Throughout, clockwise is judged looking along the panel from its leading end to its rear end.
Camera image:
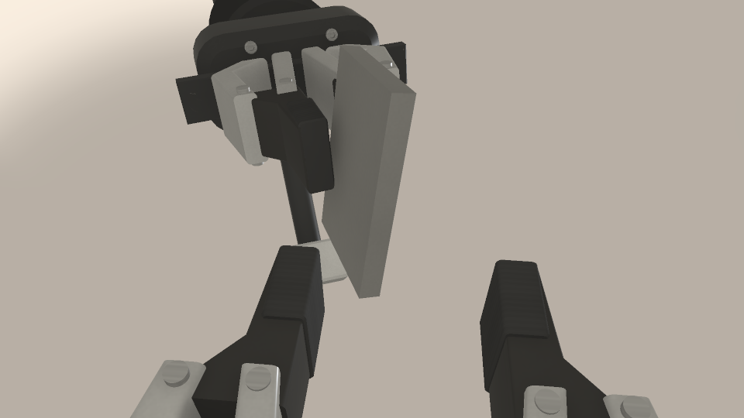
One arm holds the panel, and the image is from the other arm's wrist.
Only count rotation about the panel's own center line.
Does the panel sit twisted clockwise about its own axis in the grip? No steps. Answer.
yes
